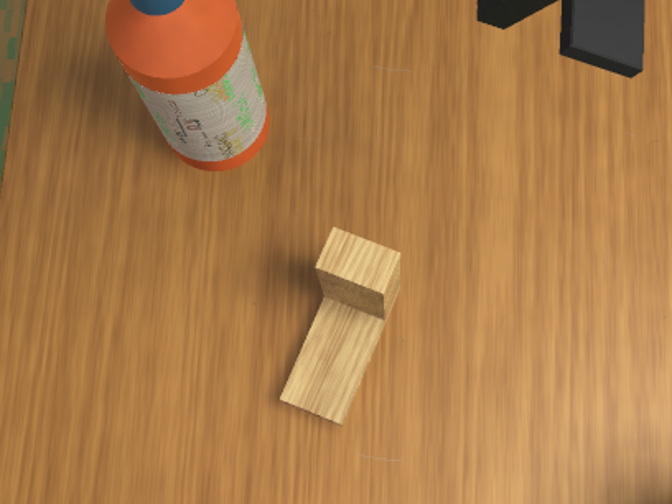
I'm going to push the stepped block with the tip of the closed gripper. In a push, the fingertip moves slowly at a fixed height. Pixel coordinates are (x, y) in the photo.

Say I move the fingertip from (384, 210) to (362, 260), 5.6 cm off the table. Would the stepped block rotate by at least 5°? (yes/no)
no
